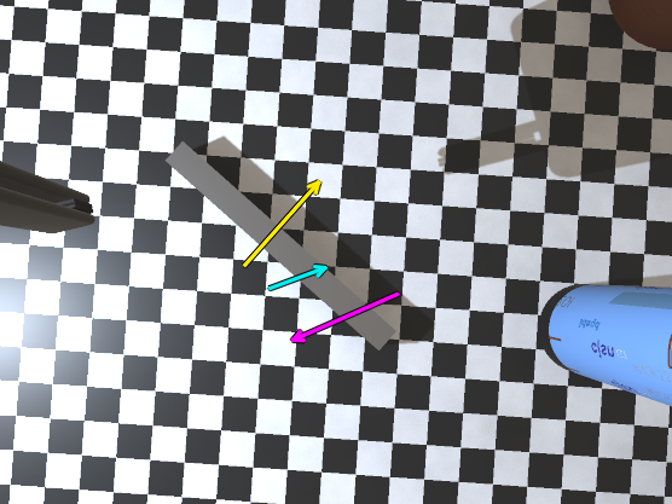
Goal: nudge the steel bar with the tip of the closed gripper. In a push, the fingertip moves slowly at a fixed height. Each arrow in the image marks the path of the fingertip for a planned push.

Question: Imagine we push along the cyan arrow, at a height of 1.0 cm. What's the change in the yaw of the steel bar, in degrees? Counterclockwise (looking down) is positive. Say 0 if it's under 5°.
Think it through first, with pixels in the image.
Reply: The push goes from (269, 288) to (325, 267).
In the image, it goes mostly right.
The center of mass is at (280, 246).
The push's line passes below the center of mass.
Pushing right, below the center of mass, turns it counterclockwise.
Answer: 16
